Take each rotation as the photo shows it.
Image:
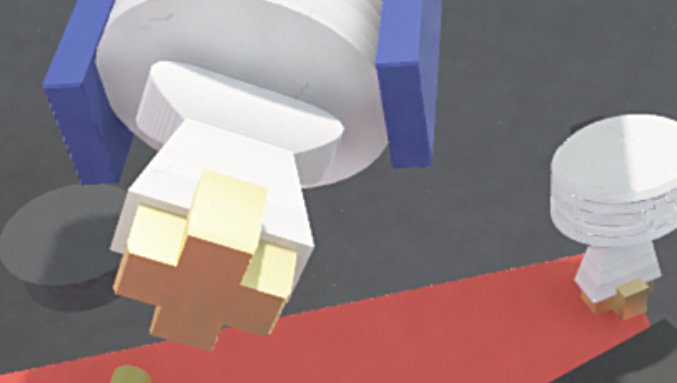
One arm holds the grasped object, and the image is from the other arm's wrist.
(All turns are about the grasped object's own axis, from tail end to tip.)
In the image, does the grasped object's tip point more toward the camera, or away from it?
Toward
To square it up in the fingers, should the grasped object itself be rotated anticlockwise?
Yes
